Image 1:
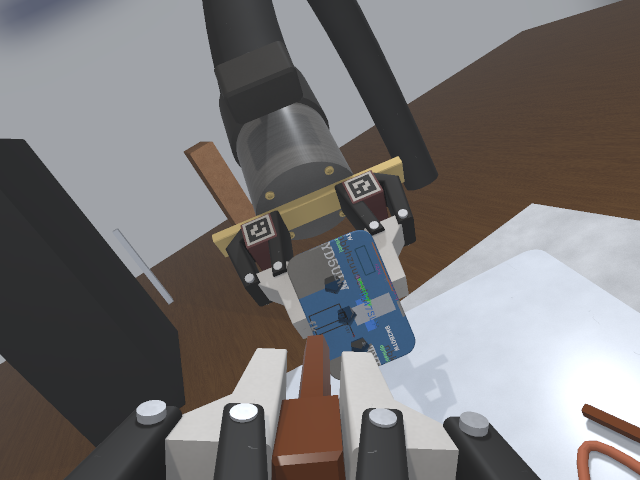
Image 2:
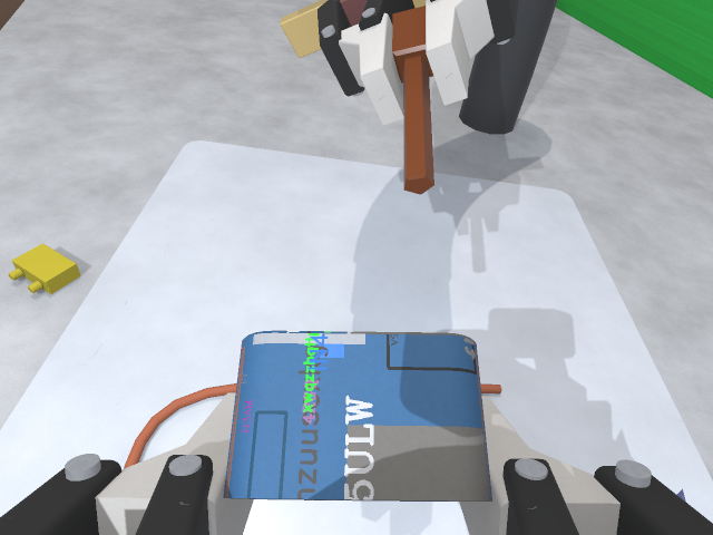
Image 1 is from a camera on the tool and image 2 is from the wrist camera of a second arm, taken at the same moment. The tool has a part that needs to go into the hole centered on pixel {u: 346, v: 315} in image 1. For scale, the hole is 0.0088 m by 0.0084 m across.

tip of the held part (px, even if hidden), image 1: [316, 345]
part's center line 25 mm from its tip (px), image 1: [314, 376]
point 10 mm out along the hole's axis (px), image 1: [347, 320]
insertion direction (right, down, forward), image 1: [0.01, 0.00, 1.00]
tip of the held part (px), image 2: [418, 186]
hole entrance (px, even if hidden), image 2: [373, 377]
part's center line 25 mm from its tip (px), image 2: [416, 119]
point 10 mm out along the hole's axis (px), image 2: [373, 334]
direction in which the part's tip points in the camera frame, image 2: [-0.05, 0.86, -0.51]
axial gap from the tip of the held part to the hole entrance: 49 mm
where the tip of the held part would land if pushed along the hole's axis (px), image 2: [428, 373]
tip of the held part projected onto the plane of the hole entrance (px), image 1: [318, 317]

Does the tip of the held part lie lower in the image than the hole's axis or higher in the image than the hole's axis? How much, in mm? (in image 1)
1 mm lower

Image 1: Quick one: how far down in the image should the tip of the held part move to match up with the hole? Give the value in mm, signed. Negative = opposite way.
-1

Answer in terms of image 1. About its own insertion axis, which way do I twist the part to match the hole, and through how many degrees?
Counterclockwise, through 17.3 degrees.

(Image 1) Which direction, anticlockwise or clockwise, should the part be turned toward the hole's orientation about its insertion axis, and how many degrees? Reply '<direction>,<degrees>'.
anticlockwise,17.3

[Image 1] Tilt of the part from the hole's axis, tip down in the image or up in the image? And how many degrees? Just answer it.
5.2 degrees up
